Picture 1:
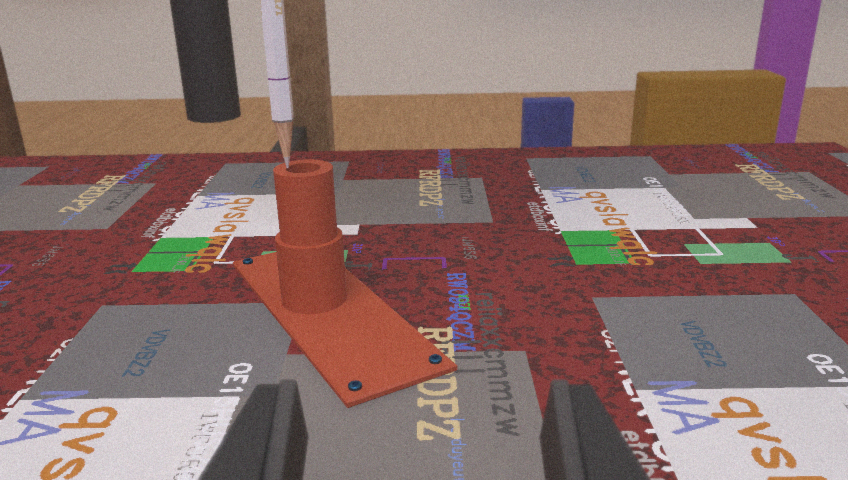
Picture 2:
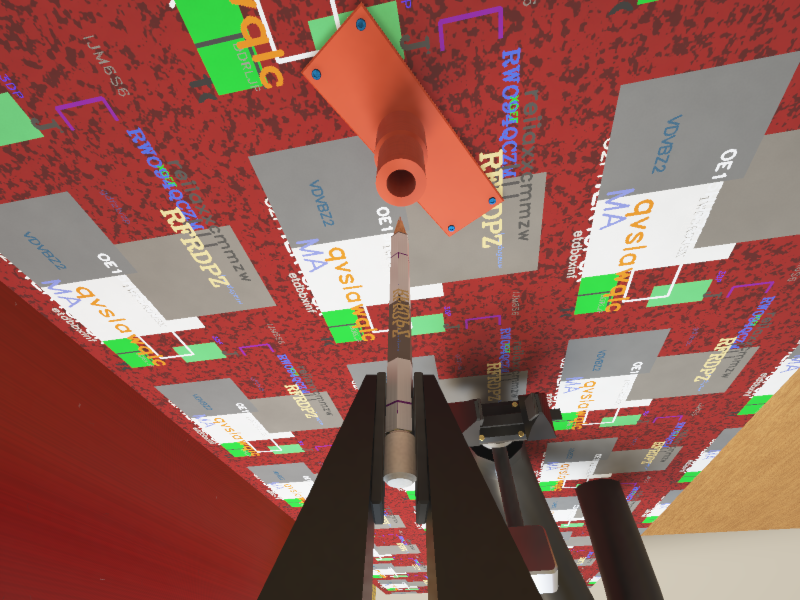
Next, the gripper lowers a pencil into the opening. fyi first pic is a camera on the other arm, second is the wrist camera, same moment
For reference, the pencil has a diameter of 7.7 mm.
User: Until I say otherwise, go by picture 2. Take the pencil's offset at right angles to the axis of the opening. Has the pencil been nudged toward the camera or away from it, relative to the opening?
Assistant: Away from it
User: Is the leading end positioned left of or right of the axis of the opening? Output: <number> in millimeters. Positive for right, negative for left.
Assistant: -0.5
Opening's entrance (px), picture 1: x=303, y=167
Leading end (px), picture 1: x=287, y=167
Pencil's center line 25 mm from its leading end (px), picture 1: x=280, y=96
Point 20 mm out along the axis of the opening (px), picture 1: x=298, y=114
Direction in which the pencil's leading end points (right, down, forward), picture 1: [0.02, 0.92, 0.39]
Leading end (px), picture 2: x=399, y=217
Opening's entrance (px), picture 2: x=401, y=183
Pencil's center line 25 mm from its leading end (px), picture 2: x=399, y=250
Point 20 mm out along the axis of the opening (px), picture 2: x=401, y=207
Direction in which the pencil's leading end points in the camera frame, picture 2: [0.00, -0.69, 0.72]
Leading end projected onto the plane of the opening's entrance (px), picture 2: x=399, y=212
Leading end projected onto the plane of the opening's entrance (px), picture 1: x=288, y=179
